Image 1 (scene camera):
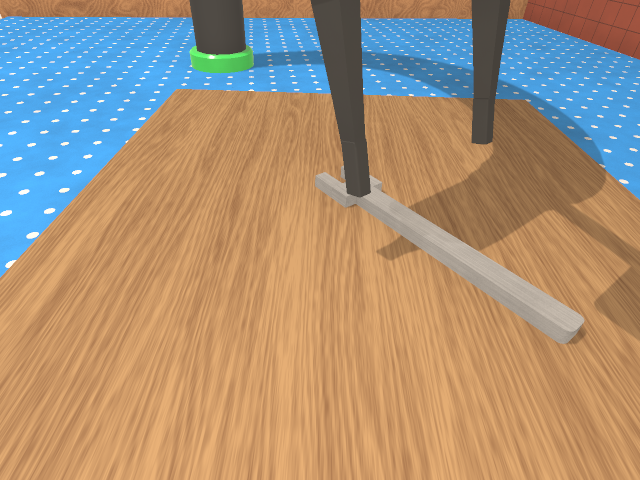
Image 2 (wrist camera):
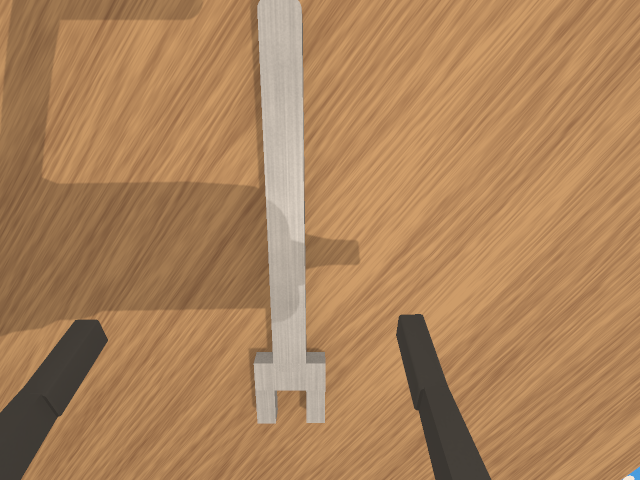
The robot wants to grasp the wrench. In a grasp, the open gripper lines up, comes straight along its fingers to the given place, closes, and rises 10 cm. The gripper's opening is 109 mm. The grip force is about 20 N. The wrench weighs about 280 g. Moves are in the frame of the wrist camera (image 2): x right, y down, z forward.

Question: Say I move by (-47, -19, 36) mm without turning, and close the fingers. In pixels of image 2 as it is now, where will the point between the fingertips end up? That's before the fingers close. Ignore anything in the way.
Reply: (167, 268)

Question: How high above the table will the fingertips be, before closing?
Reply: 4 mm

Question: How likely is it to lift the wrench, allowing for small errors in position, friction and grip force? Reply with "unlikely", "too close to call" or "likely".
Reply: unlikely
